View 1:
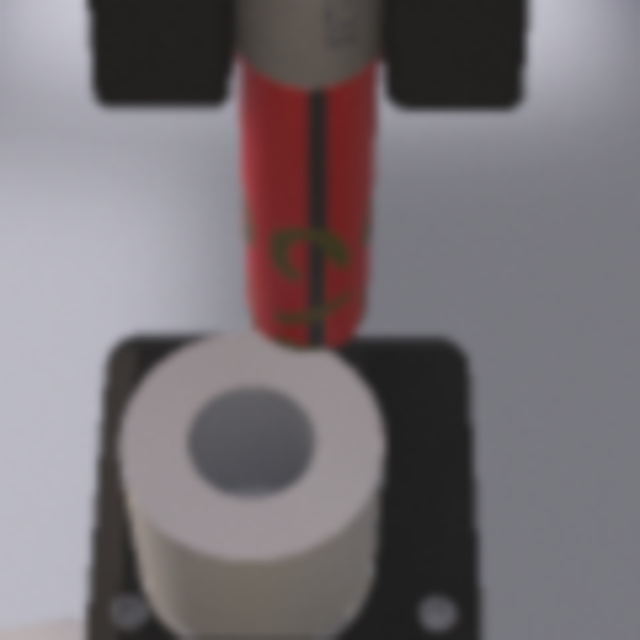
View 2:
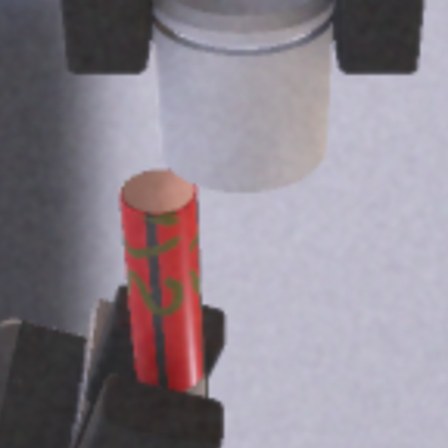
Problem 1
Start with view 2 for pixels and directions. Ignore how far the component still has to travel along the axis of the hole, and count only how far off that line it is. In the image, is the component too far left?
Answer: Yes
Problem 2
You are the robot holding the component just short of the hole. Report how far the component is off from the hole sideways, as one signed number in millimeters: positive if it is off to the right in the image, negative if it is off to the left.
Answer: -11.4 mm
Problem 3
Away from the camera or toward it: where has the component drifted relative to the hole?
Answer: Toward it
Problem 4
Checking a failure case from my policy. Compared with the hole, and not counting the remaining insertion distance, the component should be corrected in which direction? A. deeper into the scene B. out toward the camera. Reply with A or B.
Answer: A
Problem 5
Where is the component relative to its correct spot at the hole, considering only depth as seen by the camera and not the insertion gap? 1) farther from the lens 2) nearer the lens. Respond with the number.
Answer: 2
